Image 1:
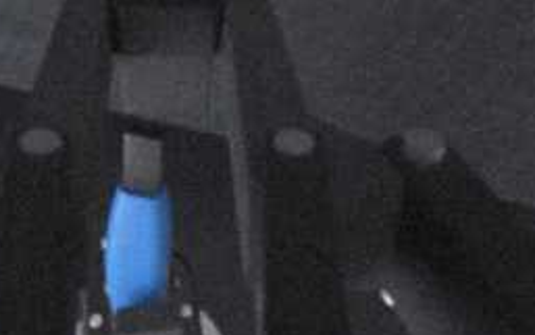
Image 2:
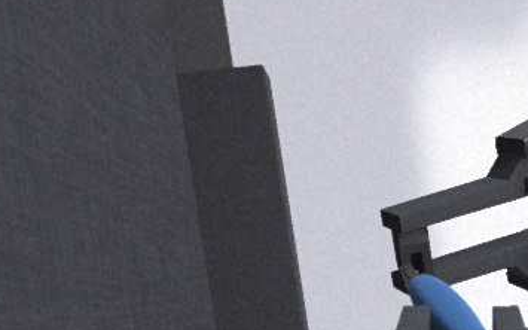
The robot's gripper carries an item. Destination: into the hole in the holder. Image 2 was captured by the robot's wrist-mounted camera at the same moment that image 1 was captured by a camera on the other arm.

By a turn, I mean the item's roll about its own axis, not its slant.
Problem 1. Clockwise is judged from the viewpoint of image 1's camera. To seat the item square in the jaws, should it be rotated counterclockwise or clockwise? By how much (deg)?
Counterclockwise, 19°
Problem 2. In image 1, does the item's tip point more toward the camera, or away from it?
Toward
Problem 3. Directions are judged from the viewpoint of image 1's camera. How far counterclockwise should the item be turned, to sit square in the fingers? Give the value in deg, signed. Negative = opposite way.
+19
